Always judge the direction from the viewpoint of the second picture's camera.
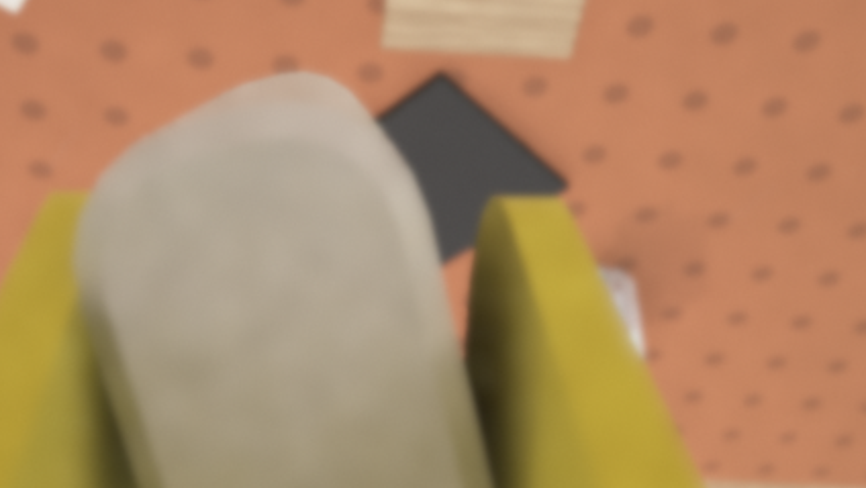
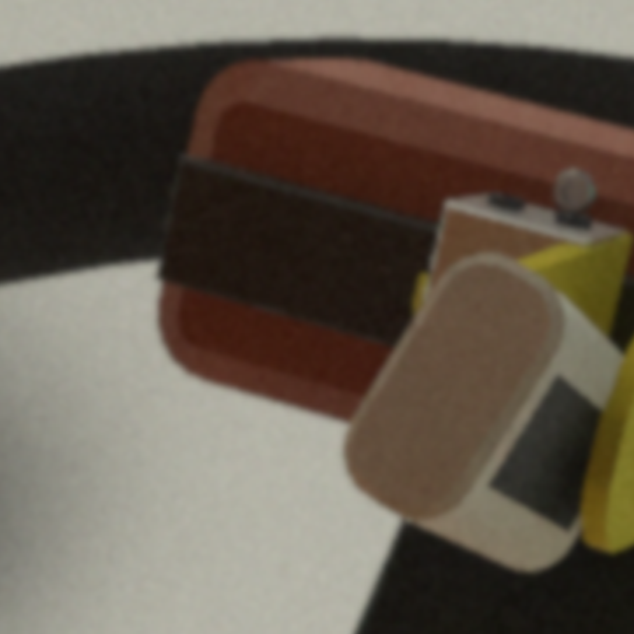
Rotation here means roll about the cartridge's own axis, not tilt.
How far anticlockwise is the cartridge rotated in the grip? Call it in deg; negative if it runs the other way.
-15
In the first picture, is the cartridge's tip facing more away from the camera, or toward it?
Away
